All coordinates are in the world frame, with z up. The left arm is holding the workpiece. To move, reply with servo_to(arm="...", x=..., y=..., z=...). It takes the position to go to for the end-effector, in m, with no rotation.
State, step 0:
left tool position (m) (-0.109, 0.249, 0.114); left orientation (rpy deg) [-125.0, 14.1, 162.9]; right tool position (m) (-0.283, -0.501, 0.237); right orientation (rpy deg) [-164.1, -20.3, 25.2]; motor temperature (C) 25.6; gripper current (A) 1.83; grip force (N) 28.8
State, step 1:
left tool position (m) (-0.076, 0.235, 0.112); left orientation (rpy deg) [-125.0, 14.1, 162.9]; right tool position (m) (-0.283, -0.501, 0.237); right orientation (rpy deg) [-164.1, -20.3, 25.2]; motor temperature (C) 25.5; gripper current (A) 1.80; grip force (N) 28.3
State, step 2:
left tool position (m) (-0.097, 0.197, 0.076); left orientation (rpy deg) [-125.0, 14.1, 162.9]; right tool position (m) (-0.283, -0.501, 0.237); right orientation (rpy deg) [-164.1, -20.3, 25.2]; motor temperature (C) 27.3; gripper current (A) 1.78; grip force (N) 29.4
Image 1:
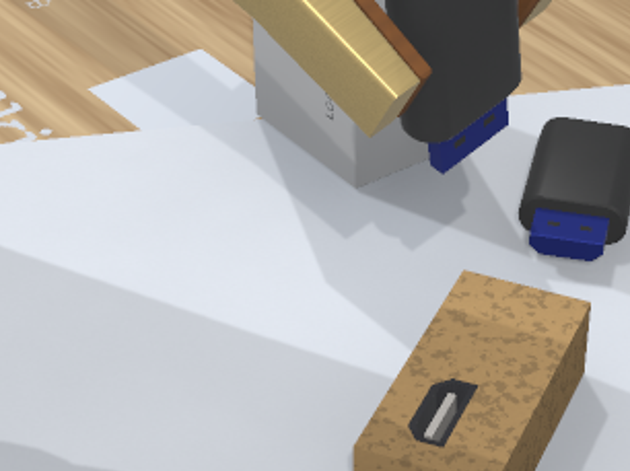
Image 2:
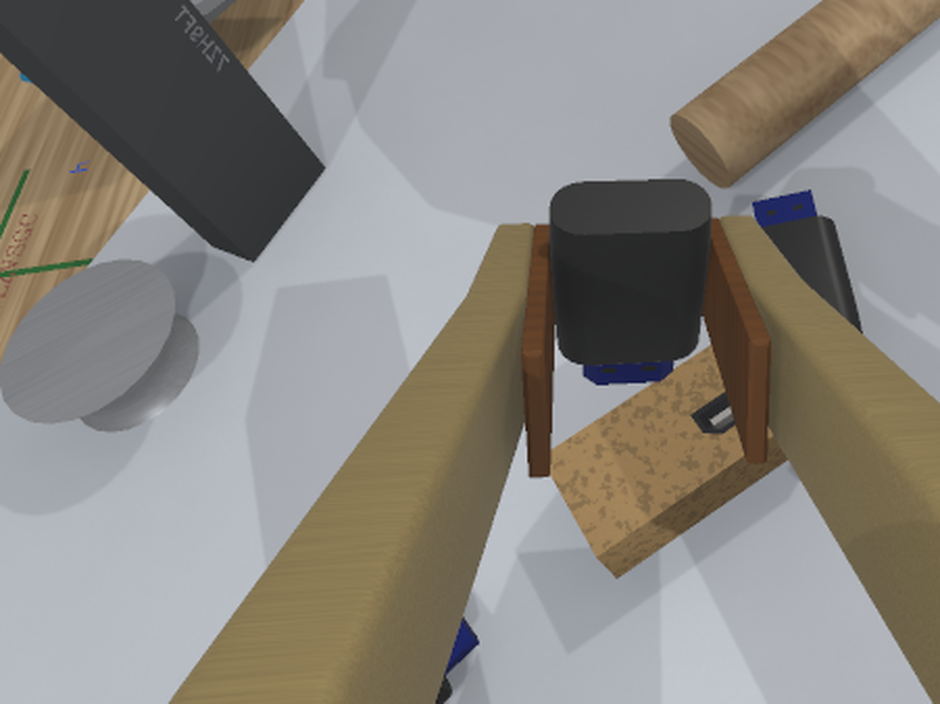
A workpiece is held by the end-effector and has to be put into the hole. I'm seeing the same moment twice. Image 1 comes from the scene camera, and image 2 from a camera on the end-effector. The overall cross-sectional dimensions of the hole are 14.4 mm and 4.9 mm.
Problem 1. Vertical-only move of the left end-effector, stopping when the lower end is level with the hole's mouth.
servo_to(arm="left", x=-0.097, y=0.197, z=0.036)
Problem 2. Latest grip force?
29.4 N
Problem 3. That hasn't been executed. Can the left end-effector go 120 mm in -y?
servo_to(arm="left", x=-0.097, y=0.077, z=0.076)
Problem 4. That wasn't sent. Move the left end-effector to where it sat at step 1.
servo_to(arm="left", x=-0.076, y=0.235, z=0.112)
